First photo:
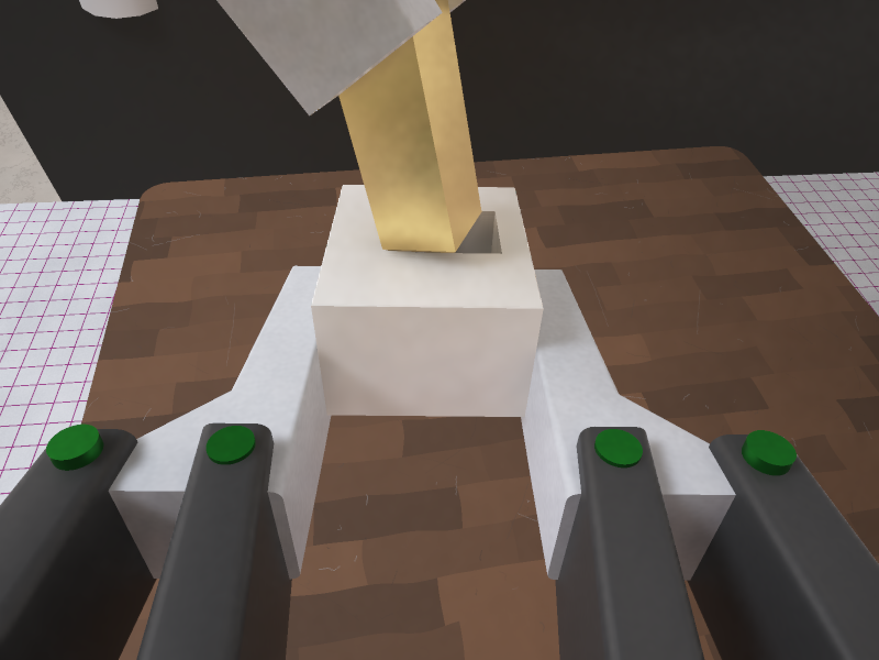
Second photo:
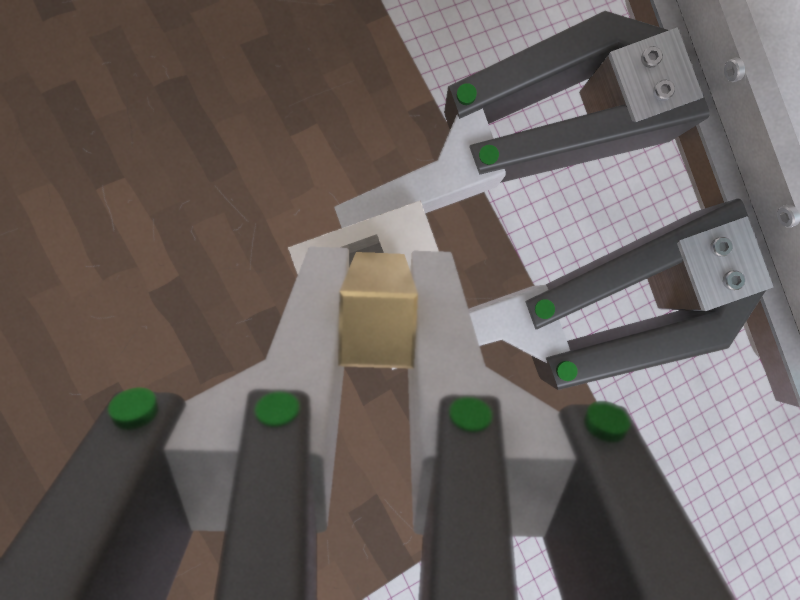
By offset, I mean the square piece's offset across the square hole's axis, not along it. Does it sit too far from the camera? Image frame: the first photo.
No.

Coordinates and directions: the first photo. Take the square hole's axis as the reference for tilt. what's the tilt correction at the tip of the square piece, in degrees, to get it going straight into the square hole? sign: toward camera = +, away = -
-2°

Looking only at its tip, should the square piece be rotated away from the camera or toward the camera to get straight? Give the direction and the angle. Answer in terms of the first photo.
Away from the camera, 2°

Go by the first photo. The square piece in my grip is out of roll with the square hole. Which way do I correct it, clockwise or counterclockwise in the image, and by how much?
Counterclockwise, by 22°.

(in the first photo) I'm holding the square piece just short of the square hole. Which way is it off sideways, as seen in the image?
Left.

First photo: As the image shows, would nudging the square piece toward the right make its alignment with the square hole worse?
No

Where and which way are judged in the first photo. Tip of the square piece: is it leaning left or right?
Right.

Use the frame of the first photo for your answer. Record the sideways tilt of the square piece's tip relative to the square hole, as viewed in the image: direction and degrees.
Right, 12°
